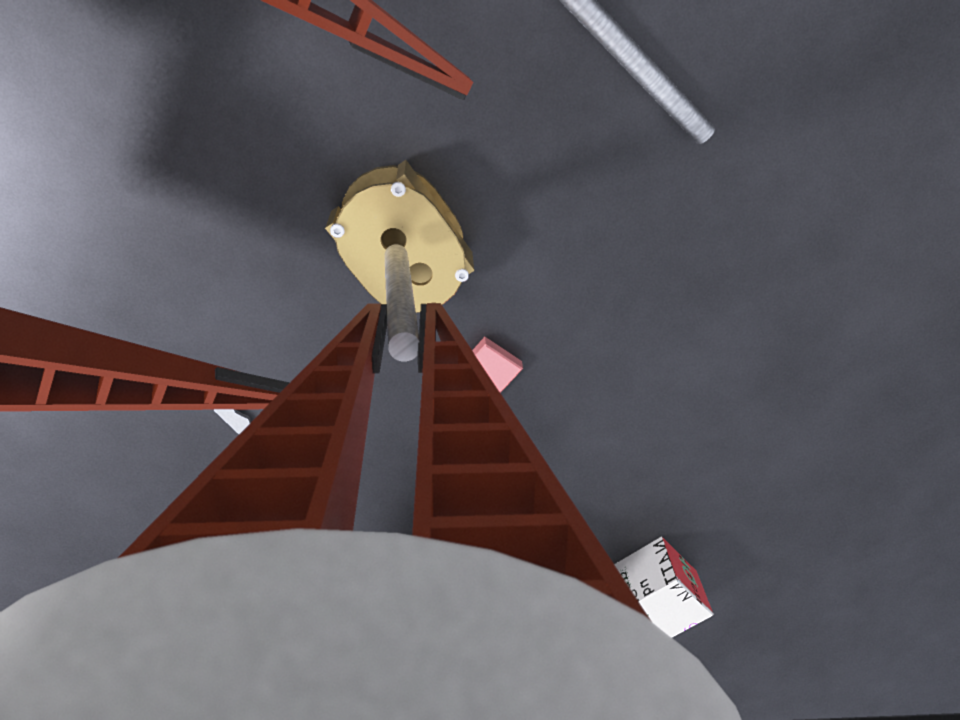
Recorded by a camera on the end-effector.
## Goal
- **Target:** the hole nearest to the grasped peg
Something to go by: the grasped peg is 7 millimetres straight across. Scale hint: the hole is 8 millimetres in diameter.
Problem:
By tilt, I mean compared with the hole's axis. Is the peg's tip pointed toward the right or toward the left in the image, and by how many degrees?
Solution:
Toward the left, 3°

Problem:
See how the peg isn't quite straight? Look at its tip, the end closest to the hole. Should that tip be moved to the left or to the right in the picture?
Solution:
Right

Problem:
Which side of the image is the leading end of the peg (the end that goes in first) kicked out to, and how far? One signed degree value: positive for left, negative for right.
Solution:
3°

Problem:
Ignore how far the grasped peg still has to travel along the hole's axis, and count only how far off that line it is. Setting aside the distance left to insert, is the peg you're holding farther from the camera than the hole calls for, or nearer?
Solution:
Farther

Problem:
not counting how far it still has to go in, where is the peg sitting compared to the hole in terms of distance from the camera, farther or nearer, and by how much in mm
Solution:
farther, 1 mm

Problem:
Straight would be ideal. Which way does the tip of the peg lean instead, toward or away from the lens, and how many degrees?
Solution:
Away from the lens, 6°

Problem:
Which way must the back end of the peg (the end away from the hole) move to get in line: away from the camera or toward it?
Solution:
Away from the camera

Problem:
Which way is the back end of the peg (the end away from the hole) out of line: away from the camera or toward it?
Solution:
Toward it

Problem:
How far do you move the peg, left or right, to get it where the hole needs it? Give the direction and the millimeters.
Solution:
1 mm left
